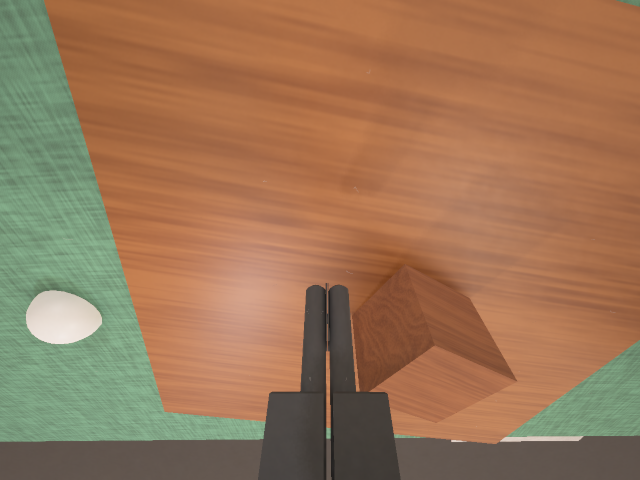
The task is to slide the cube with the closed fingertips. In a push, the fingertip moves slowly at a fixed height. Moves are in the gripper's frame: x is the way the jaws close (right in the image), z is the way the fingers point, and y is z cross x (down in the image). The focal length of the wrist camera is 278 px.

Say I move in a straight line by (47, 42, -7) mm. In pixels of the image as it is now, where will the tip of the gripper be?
(405, 338)

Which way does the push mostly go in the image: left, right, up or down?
right

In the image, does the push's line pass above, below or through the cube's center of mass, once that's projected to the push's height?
Through it

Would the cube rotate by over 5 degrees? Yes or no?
No

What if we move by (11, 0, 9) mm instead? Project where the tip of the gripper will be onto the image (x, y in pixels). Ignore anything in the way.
(346, 275)

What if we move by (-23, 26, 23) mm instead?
(291, 284)

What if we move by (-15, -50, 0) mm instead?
(288, 213)

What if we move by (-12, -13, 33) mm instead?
(306, 228)
